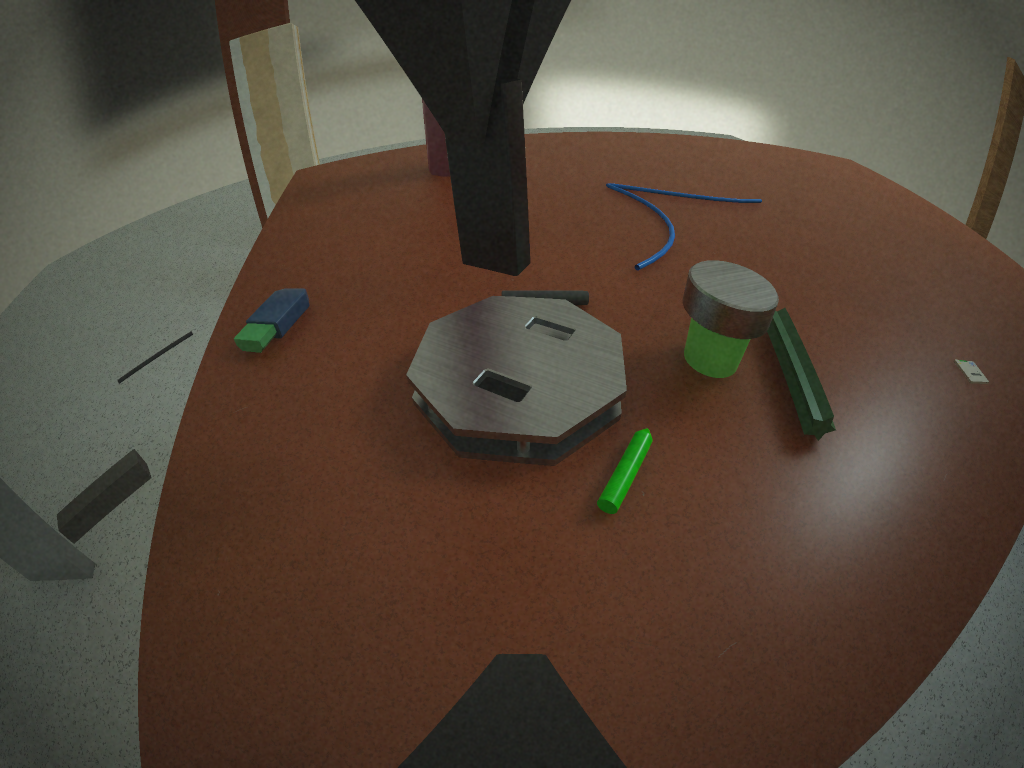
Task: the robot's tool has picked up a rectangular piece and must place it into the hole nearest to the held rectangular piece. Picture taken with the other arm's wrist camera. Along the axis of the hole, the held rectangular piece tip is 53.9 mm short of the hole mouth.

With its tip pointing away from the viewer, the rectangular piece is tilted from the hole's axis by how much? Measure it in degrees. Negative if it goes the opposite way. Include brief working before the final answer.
Tip at (496, 262)
30 mm back along its center line: (487, 174)
If it were straight, that would be at (492, 173)
The difference has a component of 1.2 px toward the viewer
At about 0.89 px/mm, that's 1.2 / 0.89 = 1.3 mm
Its upper end leans asin(1.3 / 30) = 2° that way, so its tip points away from the viewer
Answer: 2
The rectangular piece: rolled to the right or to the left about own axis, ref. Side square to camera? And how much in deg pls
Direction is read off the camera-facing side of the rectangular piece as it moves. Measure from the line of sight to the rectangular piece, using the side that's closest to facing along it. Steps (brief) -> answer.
Across its tip, its midline runs from (469, 256) to (524, 269)
Square to the camera, that would run from (464, 265) to (528, 259)
So it's rolled about 34° to the left
Answer: 34 degrees left
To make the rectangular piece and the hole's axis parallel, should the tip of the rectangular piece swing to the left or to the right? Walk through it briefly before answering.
Tip at (496, 262)
30 mm back along its center line: (487, 174)
If it were straight, that would be at (492, 173)
The difference has a component of 4.2 px to the left
At about 3.48 px/mm, that's 4.2 / 3.48 = 1.2 mm
Its upper end leans asin(1.2 / 30) = 2° that way, so its tip points to the right
Answer: left
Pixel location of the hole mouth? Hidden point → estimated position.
(502, 384)
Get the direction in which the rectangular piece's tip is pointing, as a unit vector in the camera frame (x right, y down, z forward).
[0.06, 0.69, 0.72]
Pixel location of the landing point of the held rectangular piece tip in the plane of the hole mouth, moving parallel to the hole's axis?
(502, 384)
